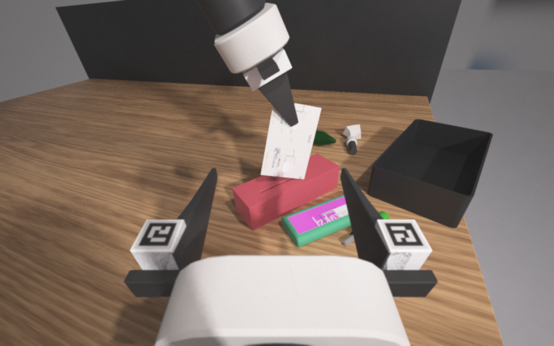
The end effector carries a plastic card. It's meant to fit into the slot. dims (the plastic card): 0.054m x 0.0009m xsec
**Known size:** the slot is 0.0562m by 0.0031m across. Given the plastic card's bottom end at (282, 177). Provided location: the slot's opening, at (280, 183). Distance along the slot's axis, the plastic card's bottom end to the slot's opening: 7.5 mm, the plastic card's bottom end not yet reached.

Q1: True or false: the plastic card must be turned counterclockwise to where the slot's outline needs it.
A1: True
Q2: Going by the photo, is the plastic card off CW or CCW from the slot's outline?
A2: It's off 23.3° CW.
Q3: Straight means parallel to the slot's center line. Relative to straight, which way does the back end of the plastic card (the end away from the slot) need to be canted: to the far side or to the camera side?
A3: Camera side
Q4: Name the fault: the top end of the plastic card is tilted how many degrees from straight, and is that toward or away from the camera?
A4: 13.5 degrees away from the camera
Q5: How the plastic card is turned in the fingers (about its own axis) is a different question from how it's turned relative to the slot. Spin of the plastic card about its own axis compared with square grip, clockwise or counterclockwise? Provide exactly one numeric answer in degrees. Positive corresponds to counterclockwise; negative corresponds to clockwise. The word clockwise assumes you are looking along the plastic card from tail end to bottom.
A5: -2.3
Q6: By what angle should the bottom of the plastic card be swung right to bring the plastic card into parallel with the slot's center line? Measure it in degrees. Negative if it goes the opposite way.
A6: 13.9
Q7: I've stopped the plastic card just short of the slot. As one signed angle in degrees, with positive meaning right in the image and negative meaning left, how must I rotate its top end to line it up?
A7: -13.9°
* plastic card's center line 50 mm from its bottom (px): (291, 136)
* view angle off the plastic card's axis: 69.2°
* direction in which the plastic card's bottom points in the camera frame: [-0.18, 0.92, 0.36]
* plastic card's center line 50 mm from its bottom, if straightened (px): (280, 139)
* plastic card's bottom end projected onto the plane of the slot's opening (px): (283, 182)
